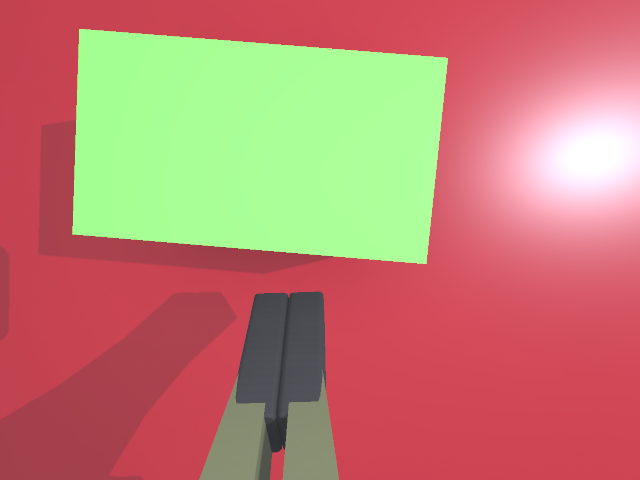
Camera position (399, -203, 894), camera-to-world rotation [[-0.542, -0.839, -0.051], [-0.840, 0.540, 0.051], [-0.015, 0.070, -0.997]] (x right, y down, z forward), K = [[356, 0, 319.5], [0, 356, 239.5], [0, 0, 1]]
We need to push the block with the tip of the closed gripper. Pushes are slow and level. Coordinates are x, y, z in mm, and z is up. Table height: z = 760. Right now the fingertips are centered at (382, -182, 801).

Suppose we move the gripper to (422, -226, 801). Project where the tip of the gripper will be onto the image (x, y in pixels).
(350, 90)

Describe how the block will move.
It slides, and turns counterclockwise by about 45° (seen from above).
